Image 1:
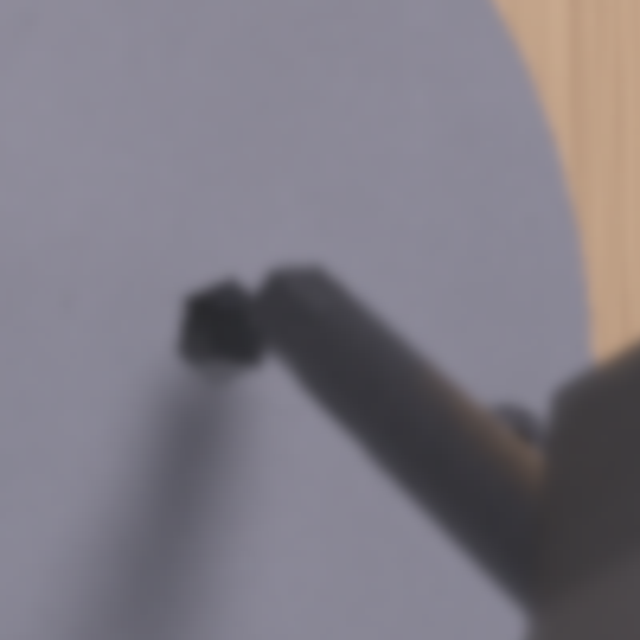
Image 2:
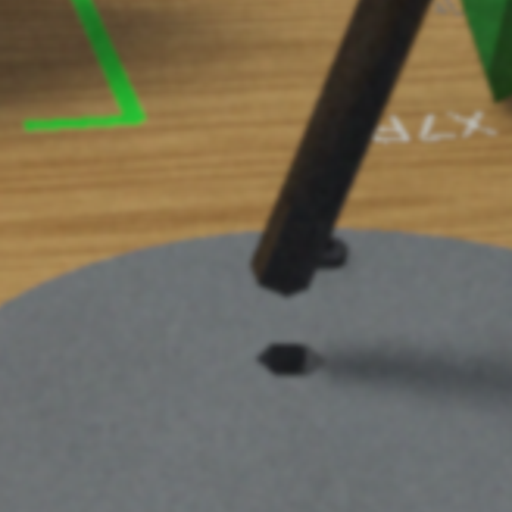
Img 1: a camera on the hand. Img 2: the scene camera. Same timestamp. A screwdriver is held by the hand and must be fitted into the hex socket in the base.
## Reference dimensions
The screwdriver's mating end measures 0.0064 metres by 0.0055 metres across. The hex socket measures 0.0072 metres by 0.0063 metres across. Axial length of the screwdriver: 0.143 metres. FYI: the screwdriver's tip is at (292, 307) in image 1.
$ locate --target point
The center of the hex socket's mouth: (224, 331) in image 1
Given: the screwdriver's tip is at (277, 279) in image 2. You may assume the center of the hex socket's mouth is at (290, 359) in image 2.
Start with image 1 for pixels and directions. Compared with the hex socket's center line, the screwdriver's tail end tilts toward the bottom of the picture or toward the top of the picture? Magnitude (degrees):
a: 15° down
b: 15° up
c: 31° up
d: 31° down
a
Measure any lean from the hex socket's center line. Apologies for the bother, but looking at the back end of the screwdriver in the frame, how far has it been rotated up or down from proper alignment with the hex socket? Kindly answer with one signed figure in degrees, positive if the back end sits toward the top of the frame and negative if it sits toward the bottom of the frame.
-15°
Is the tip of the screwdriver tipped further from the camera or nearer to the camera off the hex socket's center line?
Further
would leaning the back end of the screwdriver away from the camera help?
yes
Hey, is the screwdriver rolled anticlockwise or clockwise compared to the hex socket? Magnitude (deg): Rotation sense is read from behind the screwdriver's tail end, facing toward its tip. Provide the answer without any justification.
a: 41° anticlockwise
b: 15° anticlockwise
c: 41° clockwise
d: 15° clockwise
d
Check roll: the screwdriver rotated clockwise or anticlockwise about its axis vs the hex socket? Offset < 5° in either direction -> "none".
Clockwise
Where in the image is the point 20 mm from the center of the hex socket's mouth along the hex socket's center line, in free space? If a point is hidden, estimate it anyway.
(376, 346)
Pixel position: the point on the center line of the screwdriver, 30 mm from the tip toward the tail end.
(461, 465)
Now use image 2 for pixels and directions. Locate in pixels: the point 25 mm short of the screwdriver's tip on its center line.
(366, 69)
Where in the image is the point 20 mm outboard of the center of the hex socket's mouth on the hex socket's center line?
(303, 182)
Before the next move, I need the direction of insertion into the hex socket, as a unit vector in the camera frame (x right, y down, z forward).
[-0.05, 0.82, 0.57]
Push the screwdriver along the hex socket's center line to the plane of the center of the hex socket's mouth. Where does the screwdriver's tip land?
(272, 361)
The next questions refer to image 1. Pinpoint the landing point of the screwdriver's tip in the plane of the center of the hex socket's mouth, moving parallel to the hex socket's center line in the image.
(224, 301)
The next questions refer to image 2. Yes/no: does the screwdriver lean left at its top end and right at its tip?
no
